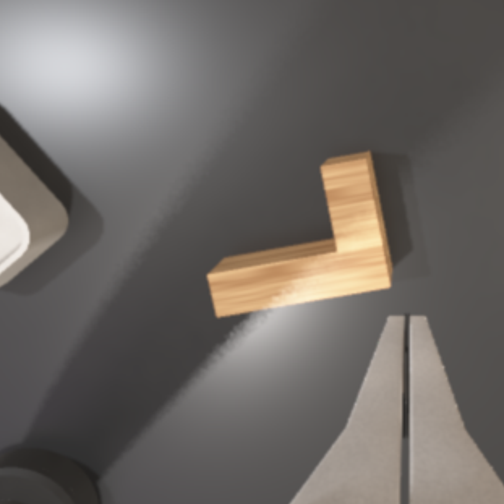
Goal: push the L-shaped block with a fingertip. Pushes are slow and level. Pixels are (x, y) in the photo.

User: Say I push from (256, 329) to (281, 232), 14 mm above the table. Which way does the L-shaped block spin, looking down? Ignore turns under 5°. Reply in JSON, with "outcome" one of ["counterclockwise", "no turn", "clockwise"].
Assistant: {"outcome": "clockwise"}
